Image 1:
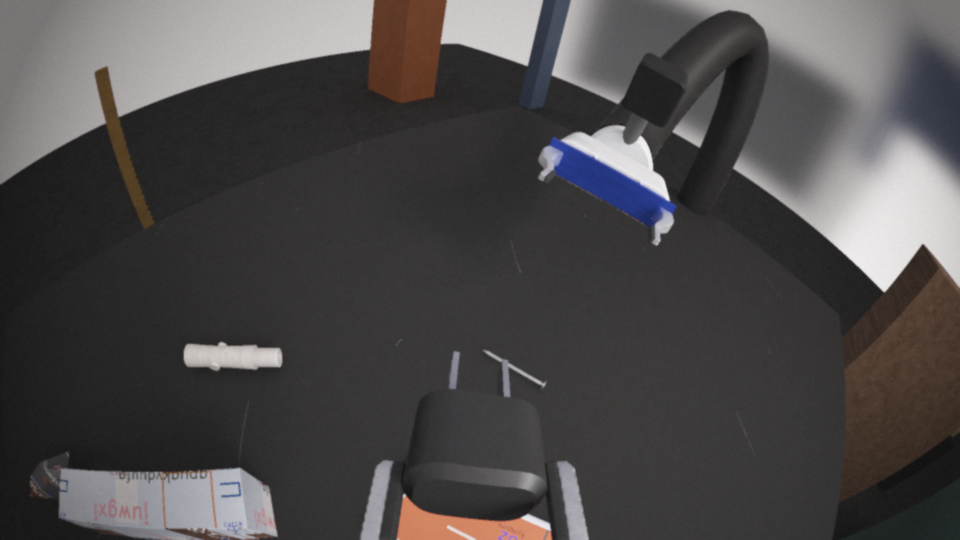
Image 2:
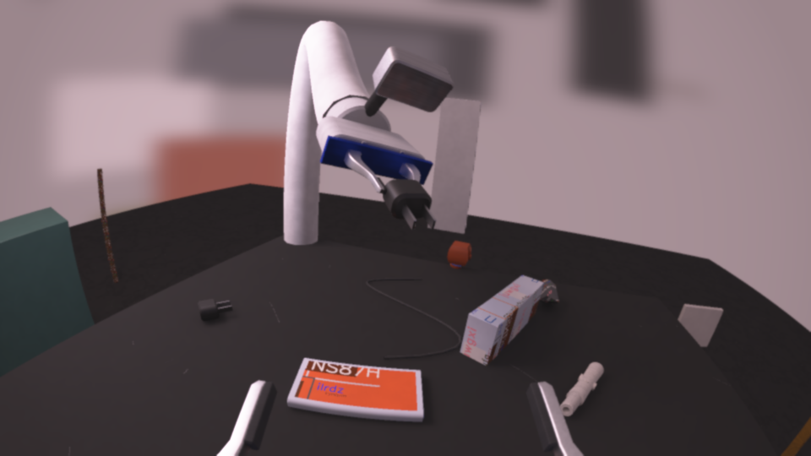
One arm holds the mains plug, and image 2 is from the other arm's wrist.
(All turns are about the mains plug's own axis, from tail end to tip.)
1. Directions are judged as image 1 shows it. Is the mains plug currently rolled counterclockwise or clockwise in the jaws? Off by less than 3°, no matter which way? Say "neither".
clockwise
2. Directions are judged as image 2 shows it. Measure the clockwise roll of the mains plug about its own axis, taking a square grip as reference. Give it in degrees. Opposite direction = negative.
-11
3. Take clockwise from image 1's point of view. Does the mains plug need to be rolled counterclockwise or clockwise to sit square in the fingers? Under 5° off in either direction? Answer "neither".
counterclockwise
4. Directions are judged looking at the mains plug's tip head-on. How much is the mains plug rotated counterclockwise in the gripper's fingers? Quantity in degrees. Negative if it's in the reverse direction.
11
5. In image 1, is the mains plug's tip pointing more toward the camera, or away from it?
away
